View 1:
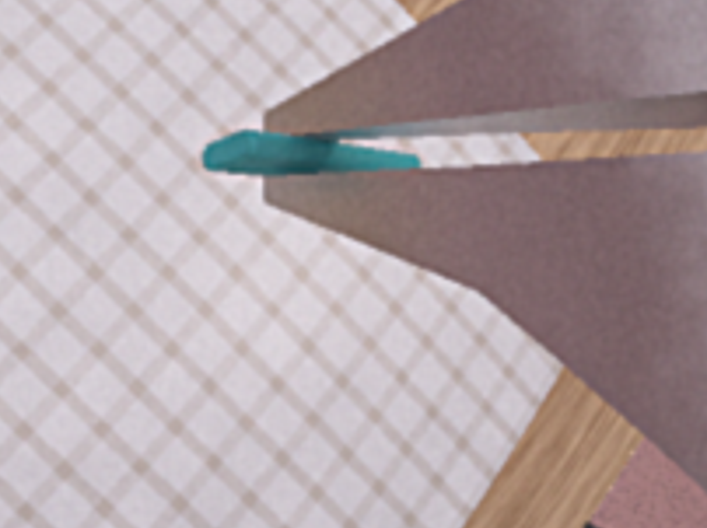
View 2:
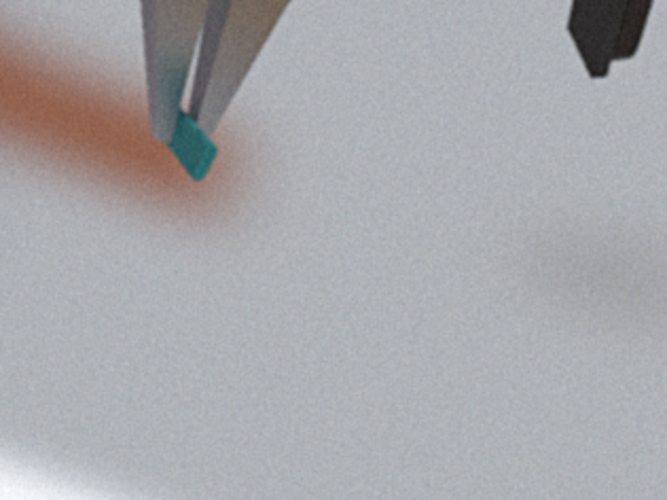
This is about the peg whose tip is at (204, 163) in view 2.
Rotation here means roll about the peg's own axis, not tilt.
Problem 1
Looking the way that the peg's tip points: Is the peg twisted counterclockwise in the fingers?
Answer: yes
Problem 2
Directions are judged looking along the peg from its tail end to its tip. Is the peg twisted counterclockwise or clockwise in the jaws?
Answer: counterclockwise
